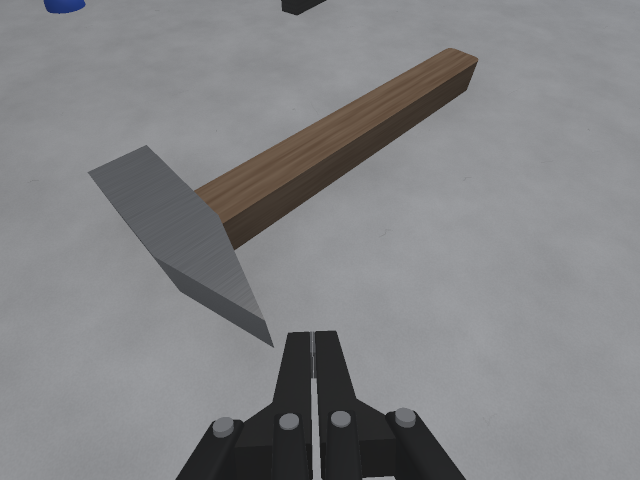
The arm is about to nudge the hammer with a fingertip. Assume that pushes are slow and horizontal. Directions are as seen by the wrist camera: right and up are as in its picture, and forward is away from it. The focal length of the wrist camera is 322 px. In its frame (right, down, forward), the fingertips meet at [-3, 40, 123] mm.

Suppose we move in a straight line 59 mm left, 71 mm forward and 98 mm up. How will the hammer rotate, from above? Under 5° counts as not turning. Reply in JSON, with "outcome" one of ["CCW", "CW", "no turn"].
{"outcome": "CCW"}

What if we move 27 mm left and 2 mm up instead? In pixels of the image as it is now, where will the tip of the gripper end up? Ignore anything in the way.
[241, 337]
